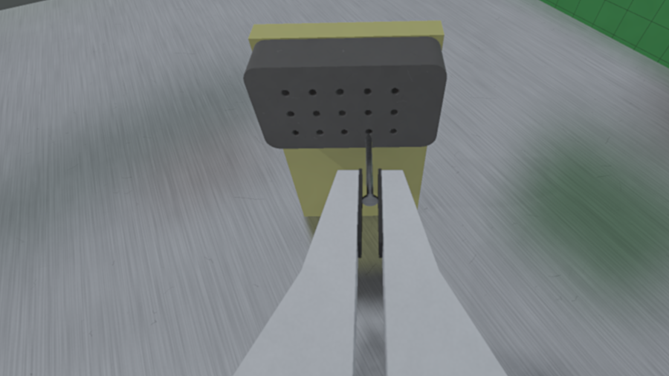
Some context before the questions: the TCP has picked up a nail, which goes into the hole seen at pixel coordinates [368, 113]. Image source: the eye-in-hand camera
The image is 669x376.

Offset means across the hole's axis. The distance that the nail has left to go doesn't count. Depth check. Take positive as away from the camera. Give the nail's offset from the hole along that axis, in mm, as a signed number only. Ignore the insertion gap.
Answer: +7.2
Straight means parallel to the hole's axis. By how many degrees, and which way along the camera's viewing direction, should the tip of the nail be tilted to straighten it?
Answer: 2° toward the camera
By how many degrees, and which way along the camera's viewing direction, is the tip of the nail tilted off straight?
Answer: 2° away from the camera
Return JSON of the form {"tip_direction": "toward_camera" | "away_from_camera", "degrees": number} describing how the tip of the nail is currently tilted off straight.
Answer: {"tip_direction": "away_from_camera", "degrees": 2}
